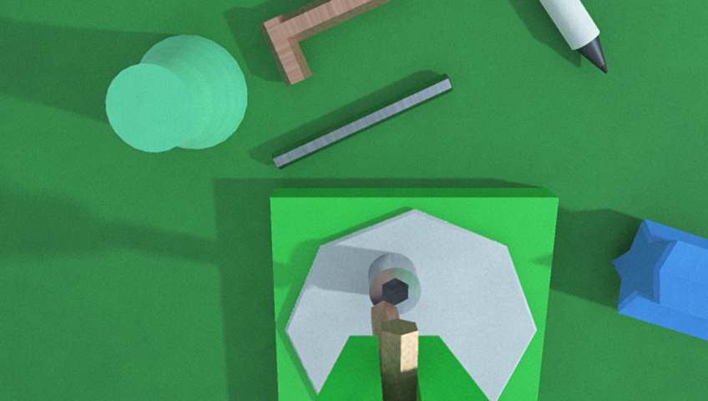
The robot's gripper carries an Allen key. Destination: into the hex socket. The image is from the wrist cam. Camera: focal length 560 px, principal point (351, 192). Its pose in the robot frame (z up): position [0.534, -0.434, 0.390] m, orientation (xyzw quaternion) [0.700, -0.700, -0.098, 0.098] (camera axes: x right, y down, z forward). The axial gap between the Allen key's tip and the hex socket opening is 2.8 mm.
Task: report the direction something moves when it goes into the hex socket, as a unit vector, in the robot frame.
[0.00, 0.00, -1.00]
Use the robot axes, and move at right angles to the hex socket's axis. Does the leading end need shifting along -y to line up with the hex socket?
yes
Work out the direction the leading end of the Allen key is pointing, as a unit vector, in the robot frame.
[-0.09, 0.02, -1.00]
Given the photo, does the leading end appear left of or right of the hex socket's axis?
left
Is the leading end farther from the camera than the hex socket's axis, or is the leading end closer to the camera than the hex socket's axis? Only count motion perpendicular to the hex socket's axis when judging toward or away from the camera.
farther
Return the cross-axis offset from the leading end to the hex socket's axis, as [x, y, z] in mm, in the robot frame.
[5.5, -3.3, 0.0]
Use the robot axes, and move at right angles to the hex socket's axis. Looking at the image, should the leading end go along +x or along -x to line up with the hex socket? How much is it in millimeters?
5.5 mm +x
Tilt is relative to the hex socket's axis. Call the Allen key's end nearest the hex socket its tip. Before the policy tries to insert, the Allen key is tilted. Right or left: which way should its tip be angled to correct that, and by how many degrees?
Right, 1.7 degrees
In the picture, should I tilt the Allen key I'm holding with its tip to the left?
No
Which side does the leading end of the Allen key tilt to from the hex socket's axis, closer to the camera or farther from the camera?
farther
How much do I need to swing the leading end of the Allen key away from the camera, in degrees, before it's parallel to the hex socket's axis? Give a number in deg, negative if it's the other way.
-5.2
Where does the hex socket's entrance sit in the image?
(395, 291)
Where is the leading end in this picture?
(383, 313)
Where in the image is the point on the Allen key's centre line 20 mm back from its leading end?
(389, 345)
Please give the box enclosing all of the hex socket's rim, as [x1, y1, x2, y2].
[381, 278, 408, 304]
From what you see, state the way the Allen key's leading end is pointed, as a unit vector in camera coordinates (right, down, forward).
[-0.02, -0.18, 0.98]
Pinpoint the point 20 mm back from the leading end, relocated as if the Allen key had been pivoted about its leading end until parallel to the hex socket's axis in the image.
(388, 352)
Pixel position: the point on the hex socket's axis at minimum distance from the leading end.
(395, 296)
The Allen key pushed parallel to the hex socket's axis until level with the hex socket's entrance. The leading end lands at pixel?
(383, 309)
